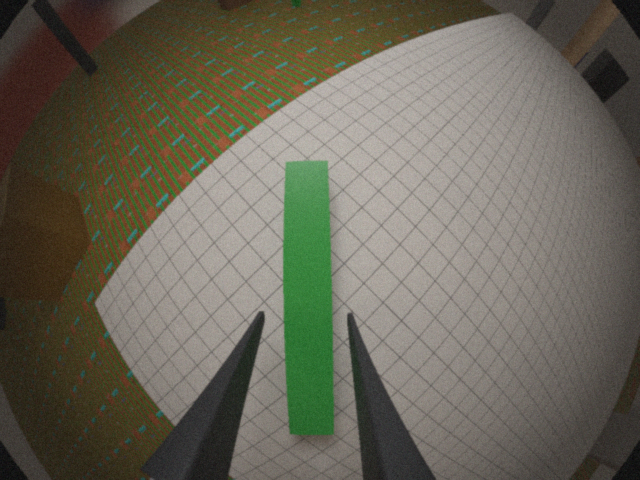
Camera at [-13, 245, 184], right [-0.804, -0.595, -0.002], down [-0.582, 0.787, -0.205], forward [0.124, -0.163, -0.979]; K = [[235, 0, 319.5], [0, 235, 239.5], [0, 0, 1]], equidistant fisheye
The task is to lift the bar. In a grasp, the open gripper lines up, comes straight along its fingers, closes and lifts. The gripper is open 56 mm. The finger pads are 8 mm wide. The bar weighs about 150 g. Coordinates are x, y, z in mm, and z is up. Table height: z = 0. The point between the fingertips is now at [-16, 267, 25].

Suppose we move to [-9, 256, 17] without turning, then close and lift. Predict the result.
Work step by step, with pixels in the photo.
Open fingertips: [268, 296] and [346, 297]
Their height above the table: 17 mm
Way in: clear.
The fingers overlap it by 10 mm from their tips.
Width at the pads: 33 mm
Once gripped, the pads press on it head-on.
Weight: about 150 g
Center of mass: [308, 301]
The pads can hold that.
Answer: It's held firmly, and lifts cleanly.
